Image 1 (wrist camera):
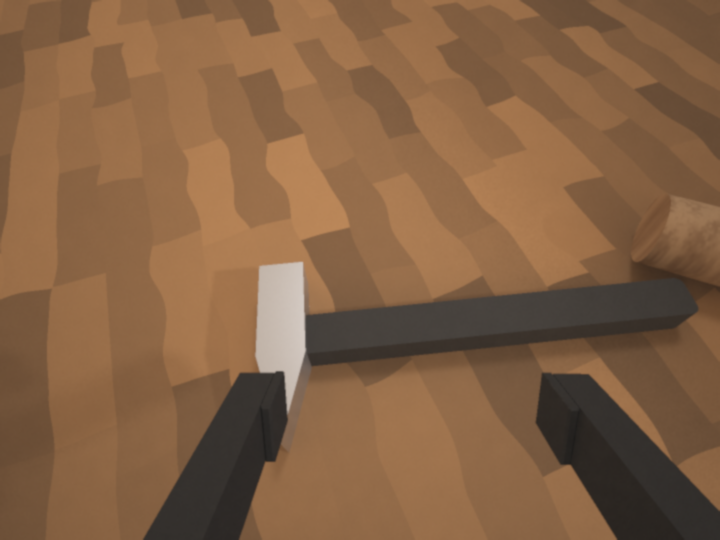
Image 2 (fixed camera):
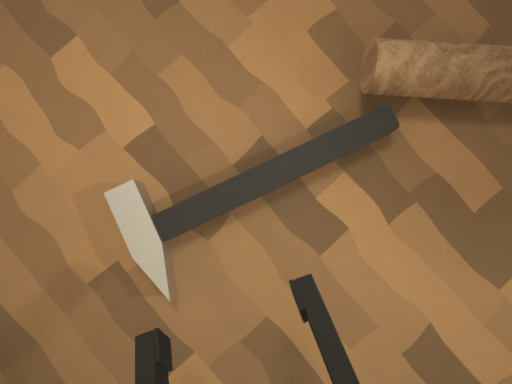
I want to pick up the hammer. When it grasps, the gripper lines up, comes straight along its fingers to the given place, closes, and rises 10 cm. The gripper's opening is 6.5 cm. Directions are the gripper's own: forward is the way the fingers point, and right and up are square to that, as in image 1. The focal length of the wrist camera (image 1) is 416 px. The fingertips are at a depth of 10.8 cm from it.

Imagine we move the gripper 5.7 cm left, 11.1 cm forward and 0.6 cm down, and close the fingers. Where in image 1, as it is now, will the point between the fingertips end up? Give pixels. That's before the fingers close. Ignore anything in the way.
(282, 282)

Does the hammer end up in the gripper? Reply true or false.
true
